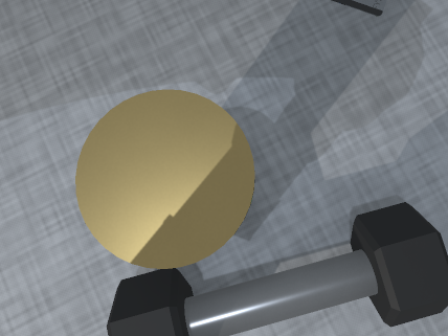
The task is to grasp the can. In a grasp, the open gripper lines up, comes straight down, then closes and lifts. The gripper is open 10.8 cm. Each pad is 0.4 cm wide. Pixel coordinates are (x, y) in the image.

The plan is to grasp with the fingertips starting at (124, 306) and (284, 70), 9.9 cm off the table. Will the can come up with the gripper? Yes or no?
Yes
